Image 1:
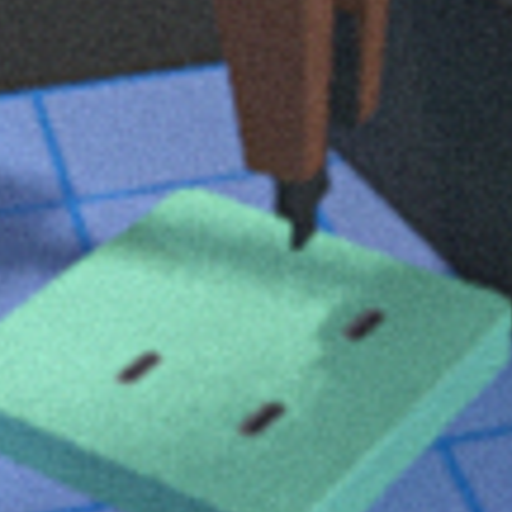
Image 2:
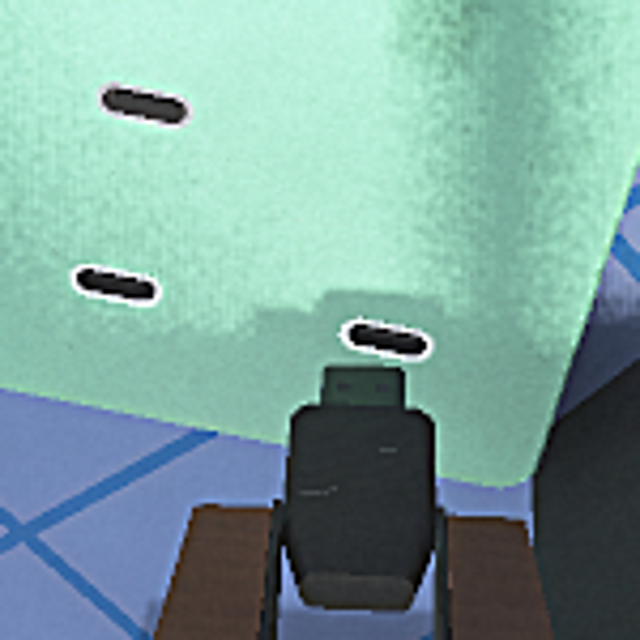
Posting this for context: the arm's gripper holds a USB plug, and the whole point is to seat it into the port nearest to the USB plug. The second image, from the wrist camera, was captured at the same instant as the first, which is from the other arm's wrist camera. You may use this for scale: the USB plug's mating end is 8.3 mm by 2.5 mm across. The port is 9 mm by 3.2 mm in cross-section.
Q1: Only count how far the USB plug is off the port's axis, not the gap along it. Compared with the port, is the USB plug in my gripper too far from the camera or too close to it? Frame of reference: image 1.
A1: It's too far from the camera.
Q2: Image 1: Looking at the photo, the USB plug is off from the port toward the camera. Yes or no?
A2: No
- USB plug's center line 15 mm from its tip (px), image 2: (360, 494)
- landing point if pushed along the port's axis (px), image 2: (374, 266)
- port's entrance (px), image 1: (363, 324)
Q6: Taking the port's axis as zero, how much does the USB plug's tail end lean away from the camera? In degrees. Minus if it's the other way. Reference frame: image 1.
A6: 3
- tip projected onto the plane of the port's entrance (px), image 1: (304, 316)
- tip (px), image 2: (364, 373)
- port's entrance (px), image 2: (386, 339)
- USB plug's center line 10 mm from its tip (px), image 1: (301, 188)
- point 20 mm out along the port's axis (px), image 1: (364, 225)
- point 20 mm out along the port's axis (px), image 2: (375, 488)
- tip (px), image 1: (303, 241)
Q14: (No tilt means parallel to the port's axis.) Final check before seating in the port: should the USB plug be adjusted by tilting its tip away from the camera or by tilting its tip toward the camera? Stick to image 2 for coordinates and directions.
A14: It should be adjusted by tilting its tip 2° toward the camera.
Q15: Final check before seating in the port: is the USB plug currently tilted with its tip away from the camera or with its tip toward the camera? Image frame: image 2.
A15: It is tilted with its tip 2° away from the camera.
